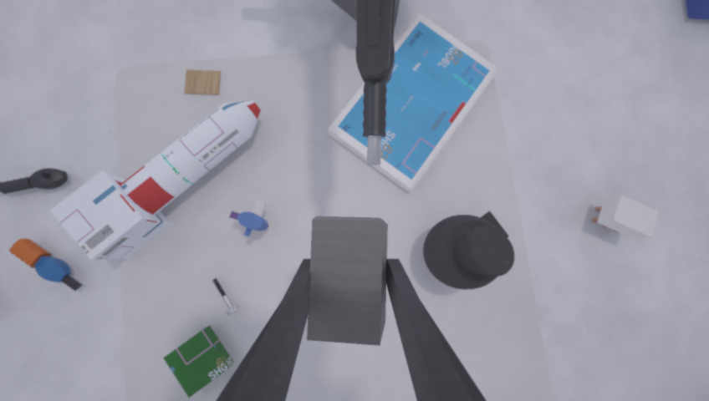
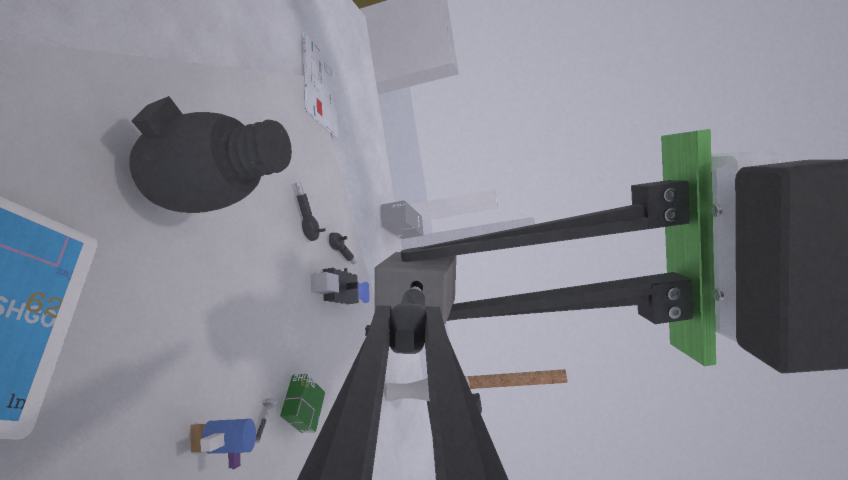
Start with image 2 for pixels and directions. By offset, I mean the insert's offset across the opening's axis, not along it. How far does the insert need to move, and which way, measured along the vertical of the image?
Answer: 3 mm toward the bottom
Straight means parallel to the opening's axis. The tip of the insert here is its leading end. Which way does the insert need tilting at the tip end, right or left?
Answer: Right
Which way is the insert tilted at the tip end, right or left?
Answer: Left
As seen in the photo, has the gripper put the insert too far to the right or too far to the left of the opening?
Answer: It has put it too far to the right.
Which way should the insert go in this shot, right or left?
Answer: It should go left.
